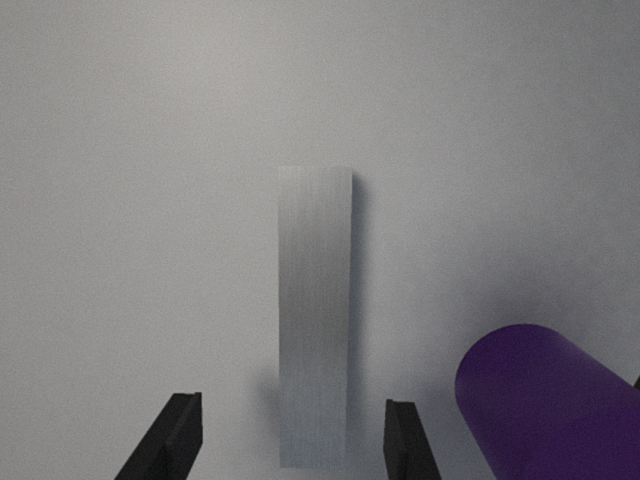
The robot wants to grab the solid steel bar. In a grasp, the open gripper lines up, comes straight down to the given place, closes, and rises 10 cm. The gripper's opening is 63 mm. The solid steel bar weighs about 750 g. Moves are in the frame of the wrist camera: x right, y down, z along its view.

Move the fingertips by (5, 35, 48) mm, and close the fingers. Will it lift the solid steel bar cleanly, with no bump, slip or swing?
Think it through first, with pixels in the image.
Open fingertips: (244, 446) and (379, 451)
Their height above the table: 15 mm
Way in: clear.
The fingers overlap it by 11 mm from their tips.
Width at the pads: 27 mm
Once gripped, the pads press on it head-on.
Weight: about 750 g
Center of mass: (314, 316), 62 mm horizontally from the middle of where it's gripped
That's more twist than the pads can resist.
Answer: No
